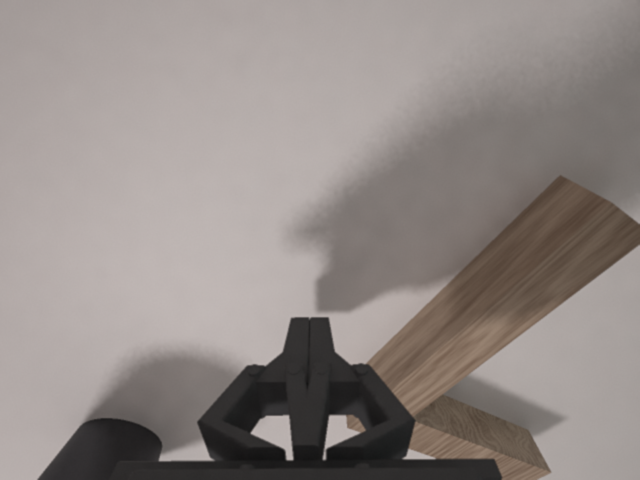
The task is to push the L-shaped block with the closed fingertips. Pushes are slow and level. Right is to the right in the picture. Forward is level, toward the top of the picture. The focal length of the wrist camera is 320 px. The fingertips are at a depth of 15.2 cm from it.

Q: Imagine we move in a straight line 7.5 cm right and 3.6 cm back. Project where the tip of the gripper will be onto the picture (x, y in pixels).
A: (452, 380)

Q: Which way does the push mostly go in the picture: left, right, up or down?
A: right

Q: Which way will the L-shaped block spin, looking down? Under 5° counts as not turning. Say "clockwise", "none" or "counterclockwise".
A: none

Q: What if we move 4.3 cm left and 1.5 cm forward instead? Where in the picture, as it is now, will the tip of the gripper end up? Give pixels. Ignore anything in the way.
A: (213, 310)

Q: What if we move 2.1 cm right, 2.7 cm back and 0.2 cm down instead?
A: (351, 367)
